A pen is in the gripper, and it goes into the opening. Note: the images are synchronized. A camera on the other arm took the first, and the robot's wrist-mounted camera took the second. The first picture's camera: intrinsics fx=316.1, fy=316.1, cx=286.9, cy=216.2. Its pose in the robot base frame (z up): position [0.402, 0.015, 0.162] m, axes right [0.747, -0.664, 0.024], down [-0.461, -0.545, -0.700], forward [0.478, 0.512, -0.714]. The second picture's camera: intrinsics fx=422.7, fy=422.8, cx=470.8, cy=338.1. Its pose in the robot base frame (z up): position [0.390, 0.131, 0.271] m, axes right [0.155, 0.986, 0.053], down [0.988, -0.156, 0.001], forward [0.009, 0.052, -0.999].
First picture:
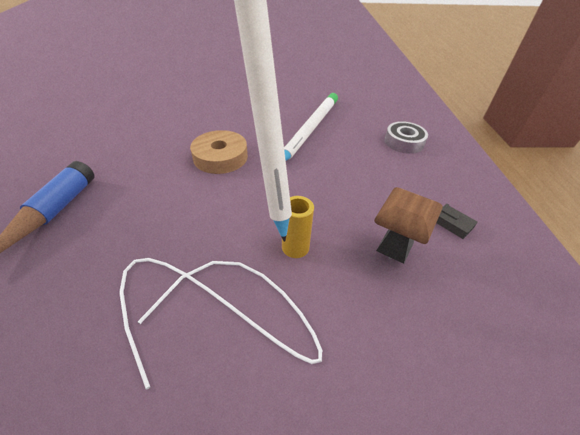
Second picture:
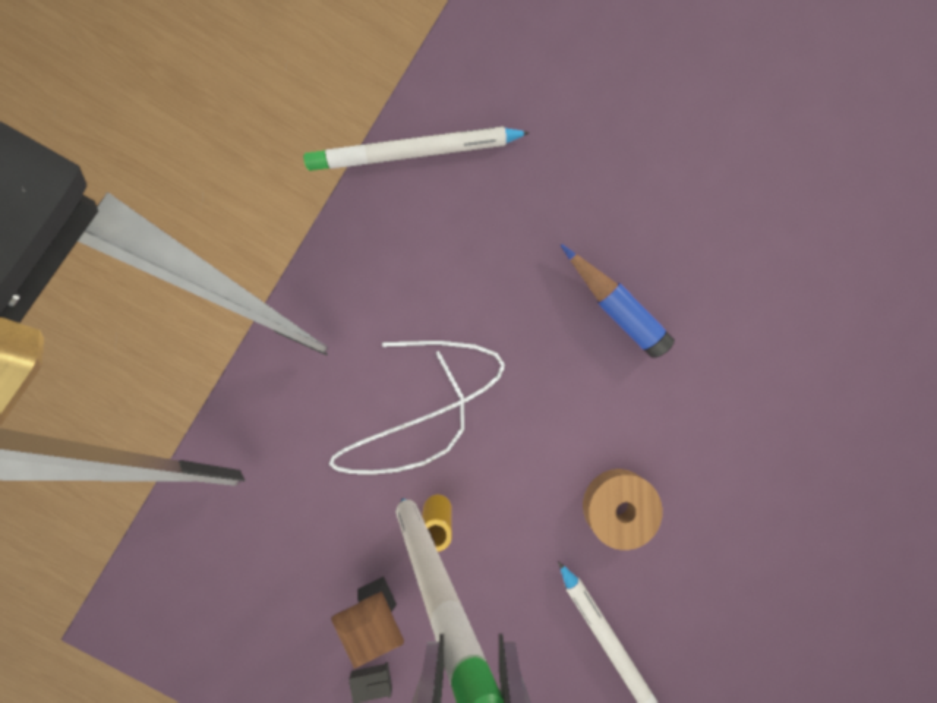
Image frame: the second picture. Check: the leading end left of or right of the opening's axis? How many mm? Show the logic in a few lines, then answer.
Leading end at x=402, y=498, opening at x=435, y=535
Gap along the axis ≈ 0.3 mm
Pushed straight in, it lands at x=402, y=498
Its miss has a component of 38.8 px left
Scale that way ≈ 1.82 px/mm
Offset = 38.8 / 1.82 = 21.3 mm
Answer: left, 21.3 mm

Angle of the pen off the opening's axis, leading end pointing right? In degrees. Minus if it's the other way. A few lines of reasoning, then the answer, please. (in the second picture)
Leading end at x=402, y=498
50 mm back along its center line: x=418, y=540
If it were straight, that would be at x=389, y=543
The difference has a component of 28.1 px right
At about 2.32 px/mm, that's 28.1 / 2.32 = 12.1 mm
Its rear end leans asin(12.1 / 50) = 14° that way, so its leading end points left
Answer: -14

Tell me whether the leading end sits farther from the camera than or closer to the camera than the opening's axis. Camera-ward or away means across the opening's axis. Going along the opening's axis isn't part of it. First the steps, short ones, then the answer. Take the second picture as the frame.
The second picture: leading end at x=402, y=498, opening at x=435, y=535
The first picture: leading end at x=284, y=240, opening at x=298, y=205
Let g be the gap along the axis, d the offset away from the second picture's camera, and s the offset to the right in the second picture
s ≈ -21.3 mm
In the second picture it looks -17.6 mm out along the axis: 0.42 g + 0.9 d + 0.09 s = -17.6
In the first picture it looks -18.4 mm out along the axis: 0.73 g + 0.31 d + 0.61 s = -18.4
Solving: g = 0.0 mm, d = -17.4 mm
Answer: closer
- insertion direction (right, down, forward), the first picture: [-0.02, 0.70, 0.71]
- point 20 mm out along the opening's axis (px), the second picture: x=434, y=554
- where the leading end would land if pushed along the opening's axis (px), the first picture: x=284, y=241

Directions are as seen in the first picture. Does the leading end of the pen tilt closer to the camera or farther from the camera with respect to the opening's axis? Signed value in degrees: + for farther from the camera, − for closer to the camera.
-12

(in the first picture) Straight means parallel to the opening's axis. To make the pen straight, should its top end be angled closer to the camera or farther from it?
It should be angled closer to the camera.
